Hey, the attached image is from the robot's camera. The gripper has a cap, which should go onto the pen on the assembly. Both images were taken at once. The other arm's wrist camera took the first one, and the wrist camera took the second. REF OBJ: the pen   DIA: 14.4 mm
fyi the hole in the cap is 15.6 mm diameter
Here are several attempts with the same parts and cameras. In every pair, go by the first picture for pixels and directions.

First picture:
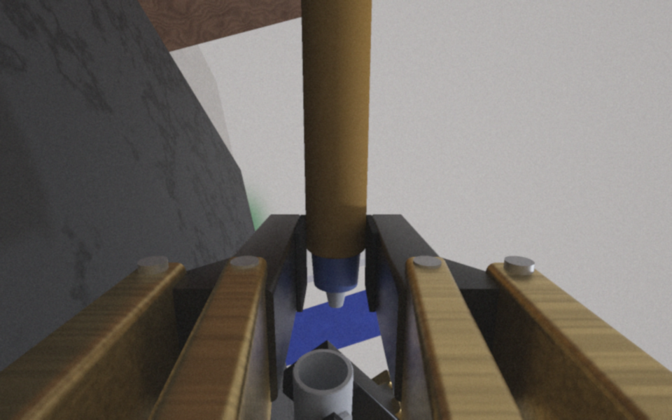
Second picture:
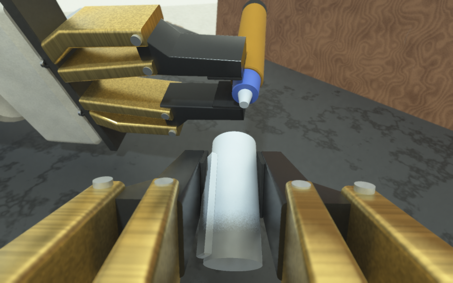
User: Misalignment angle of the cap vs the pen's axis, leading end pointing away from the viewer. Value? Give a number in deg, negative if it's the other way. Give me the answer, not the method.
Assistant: -5
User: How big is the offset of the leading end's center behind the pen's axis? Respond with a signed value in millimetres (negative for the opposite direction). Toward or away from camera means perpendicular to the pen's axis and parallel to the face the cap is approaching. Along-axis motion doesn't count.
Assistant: -2.7
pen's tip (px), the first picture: (335,304)
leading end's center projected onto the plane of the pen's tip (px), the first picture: (322,309)

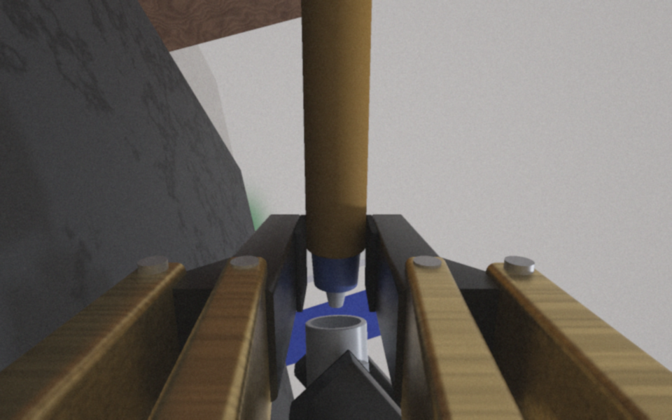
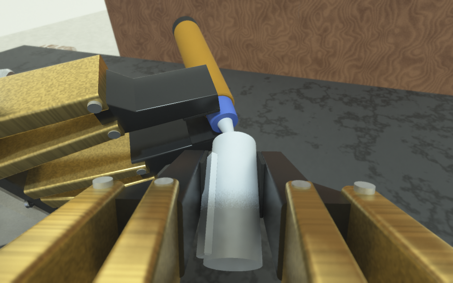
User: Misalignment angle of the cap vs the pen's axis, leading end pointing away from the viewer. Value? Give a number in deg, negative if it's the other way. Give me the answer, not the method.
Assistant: 19
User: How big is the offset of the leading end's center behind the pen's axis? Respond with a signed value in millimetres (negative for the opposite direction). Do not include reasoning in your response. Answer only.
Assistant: 0.0
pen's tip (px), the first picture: (335,304)
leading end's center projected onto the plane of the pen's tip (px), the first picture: (335,304)

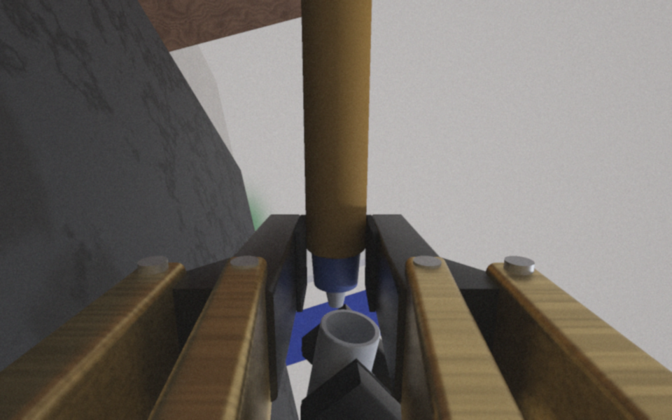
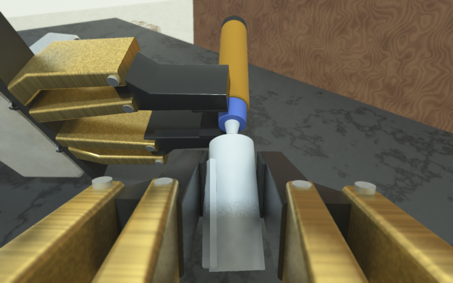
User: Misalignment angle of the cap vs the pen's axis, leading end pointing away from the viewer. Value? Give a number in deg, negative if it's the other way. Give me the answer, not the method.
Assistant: -2
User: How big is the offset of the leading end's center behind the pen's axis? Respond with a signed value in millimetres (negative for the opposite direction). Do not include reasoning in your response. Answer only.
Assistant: 0.3
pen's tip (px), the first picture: (335,304)
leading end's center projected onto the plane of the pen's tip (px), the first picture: (350,304)

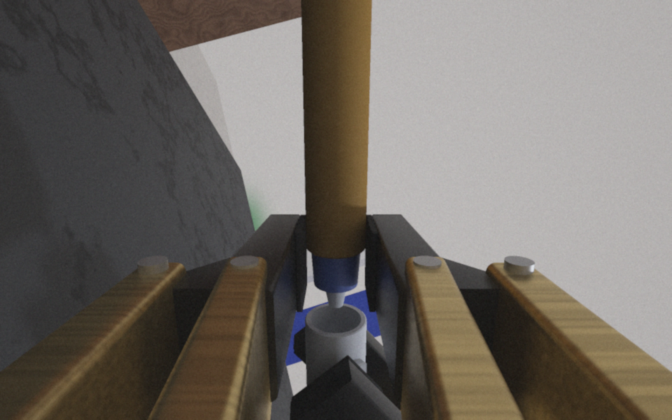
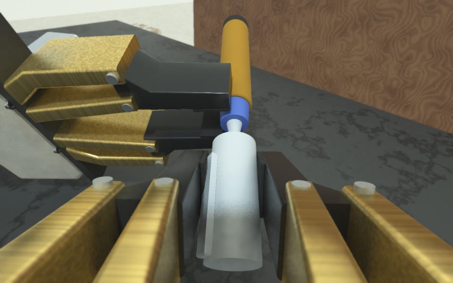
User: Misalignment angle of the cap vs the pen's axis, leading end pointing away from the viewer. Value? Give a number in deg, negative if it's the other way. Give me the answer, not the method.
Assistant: 0
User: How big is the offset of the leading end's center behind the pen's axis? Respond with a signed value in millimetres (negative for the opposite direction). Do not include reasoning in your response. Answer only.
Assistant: 0.0
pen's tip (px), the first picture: (335,304)
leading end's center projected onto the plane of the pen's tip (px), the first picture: (335,304)

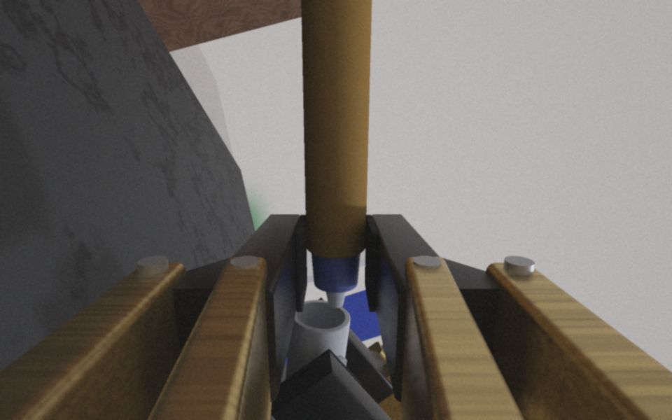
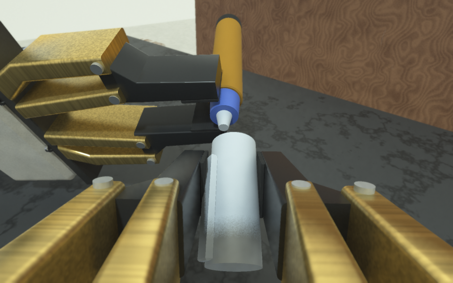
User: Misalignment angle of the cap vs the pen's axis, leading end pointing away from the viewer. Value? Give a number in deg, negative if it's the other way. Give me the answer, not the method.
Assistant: 0
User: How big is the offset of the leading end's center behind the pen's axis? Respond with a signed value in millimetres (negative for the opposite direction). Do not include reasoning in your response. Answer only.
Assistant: 4.2
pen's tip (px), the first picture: (335,304)
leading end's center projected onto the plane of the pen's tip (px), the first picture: (320,297)

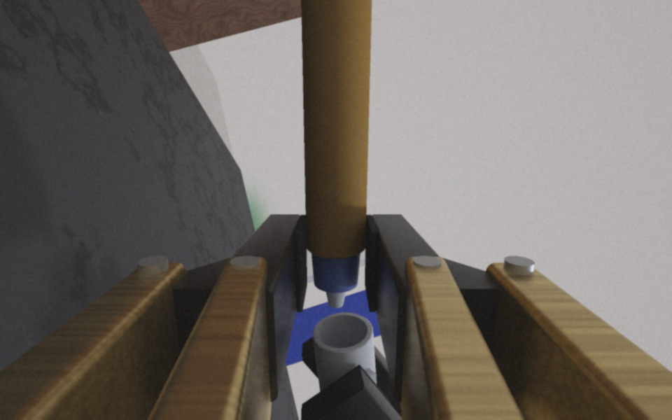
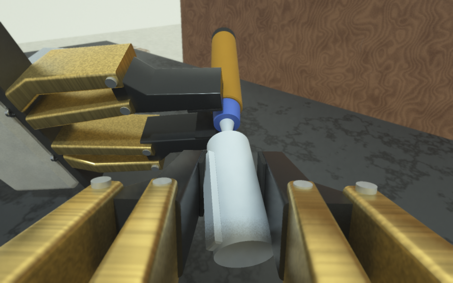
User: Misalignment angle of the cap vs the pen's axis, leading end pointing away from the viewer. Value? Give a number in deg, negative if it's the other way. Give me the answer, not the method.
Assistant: -5
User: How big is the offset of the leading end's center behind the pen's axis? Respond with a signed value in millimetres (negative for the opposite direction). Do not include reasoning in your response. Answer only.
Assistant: 0.3
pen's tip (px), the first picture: (335,304)
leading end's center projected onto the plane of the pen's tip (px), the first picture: (342,304)
